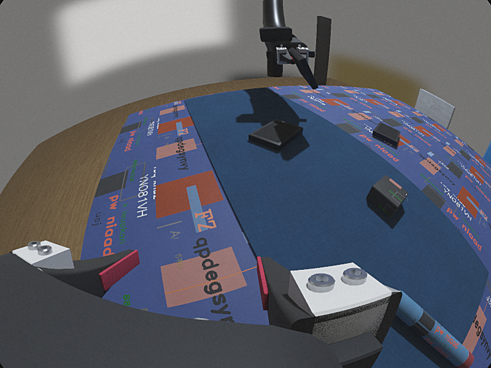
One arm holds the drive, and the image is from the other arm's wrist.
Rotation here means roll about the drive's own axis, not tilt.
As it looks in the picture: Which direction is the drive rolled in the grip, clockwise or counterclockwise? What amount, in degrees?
Counterclockwise, 26°

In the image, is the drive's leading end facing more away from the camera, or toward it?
Toward

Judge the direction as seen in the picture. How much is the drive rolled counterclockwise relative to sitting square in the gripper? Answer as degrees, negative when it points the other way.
26
